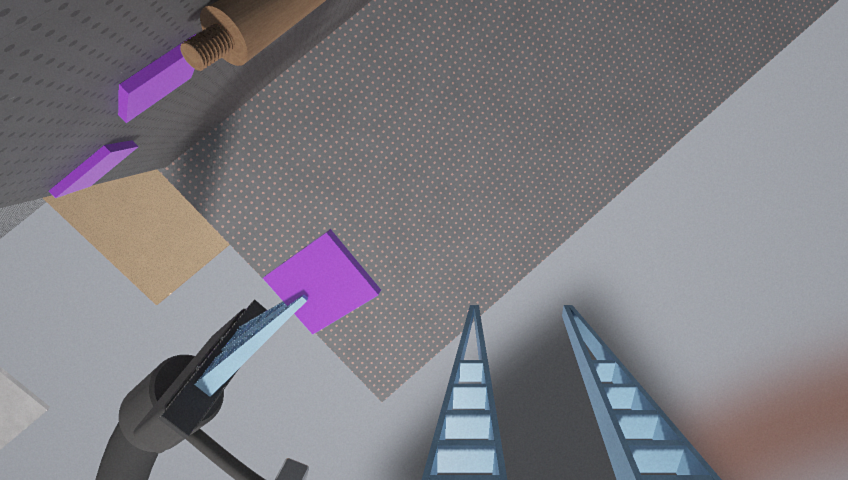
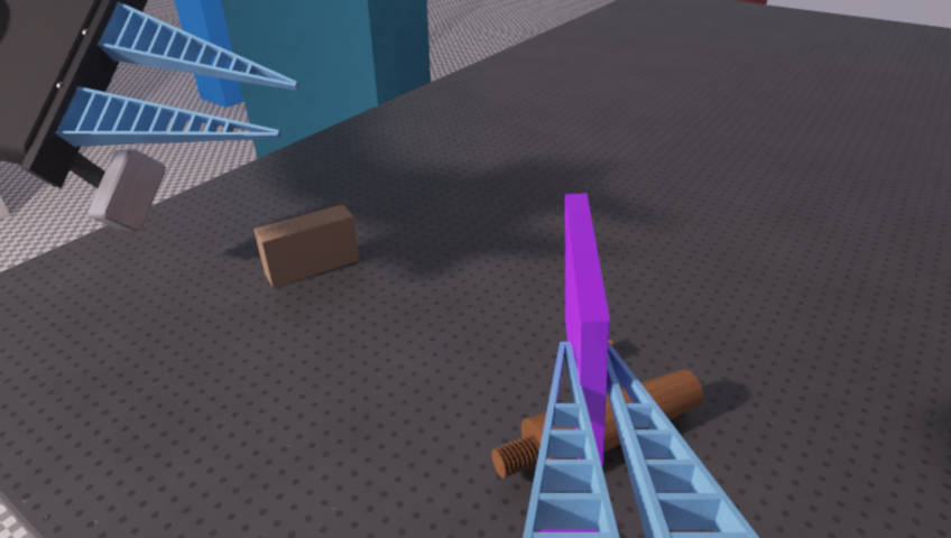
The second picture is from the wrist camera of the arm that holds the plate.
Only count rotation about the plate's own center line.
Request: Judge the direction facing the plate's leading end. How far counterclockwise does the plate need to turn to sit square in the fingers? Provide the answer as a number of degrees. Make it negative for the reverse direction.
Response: 5
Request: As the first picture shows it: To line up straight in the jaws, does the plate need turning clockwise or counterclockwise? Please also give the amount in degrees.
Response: Counterclockwise, 5°
